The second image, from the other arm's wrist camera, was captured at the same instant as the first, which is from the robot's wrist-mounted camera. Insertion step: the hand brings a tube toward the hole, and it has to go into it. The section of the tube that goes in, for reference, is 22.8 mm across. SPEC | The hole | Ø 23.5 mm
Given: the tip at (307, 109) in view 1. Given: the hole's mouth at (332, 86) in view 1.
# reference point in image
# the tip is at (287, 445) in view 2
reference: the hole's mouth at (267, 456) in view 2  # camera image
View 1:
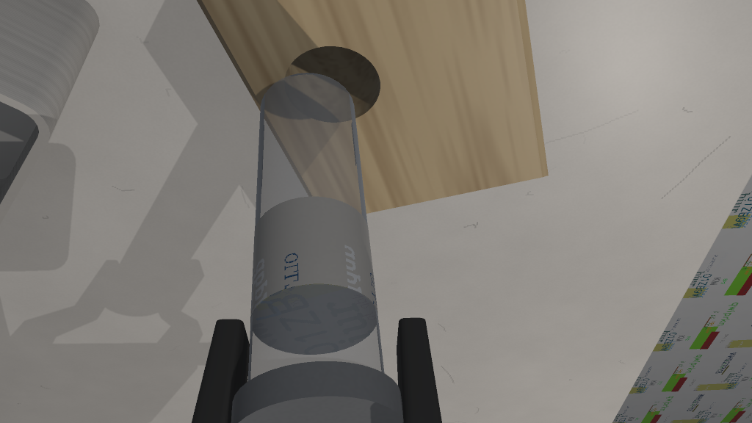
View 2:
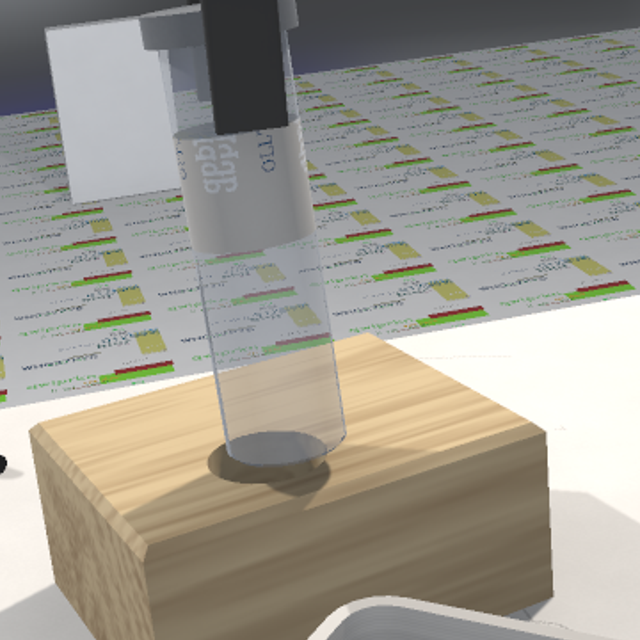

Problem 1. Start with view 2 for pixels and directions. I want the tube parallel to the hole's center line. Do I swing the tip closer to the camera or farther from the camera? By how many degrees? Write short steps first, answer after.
If it were straight, the tube would be seen about 65° from end-on
It's seen about 69° from end-on
Its back end leans 69 - 65 = 4° farther from the camera, so its tip points closer to the camera
=> 4° farther

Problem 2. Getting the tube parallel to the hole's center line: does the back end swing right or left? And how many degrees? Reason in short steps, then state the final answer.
Tip at (287, 445)
50 mm back along its center line: (245, 187)
If it were straight, that would be at (259, 189)
The difference has a component of 13.3 px left
At about 5.61 px/mm, that's 13.3 / 5.61 = 2.4 mm
Its back end leans asin(2.4 / 50) = 3° that way, so its tip points right
=> 3° right

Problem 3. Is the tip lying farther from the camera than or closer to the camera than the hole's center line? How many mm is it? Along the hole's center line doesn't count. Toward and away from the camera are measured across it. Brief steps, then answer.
View 2: tip at (287, 445), hole at (267, 456)
View 1: tip at (307, 109), hole at (332, 86)
Let g be the gap along the axis, d the offset away from view 2's camera, and s the offset to the right in view 2
s ≈ 4.1 mm
In view 2 it looks 1.6 mm out along the axis: 0.91 g + 0.42 d = 1.6
In view 1 it looks -5.8 mm across the axis (right is positive): 1.0 d - 0.03 s = -5.8
Solving: g = 4.4 mm, d = -5.7 mm
=> 5.7 mm closer
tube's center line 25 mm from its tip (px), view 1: (310, 181)
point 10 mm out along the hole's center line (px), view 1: (331, 113)
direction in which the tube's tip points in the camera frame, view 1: [-0.09, -0.73, 0.67]
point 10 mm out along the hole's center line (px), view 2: (261, 408)
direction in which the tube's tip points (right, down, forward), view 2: [0.15, 0.95, 0.26]
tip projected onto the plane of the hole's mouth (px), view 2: (289, 466)
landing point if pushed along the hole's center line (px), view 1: (308, 97)
